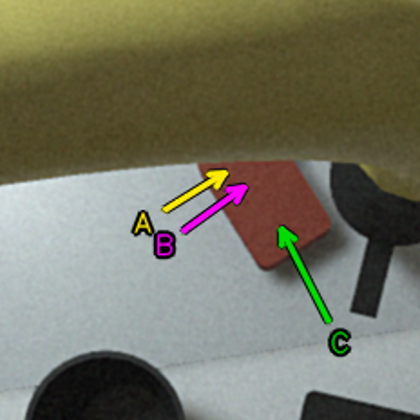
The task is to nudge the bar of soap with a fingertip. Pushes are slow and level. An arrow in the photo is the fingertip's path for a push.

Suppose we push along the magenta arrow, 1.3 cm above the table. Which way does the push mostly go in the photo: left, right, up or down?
right

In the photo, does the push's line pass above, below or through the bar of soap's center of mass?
Above it

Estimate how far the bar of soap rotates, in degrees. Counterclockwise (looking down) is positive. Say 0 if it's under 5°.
-24
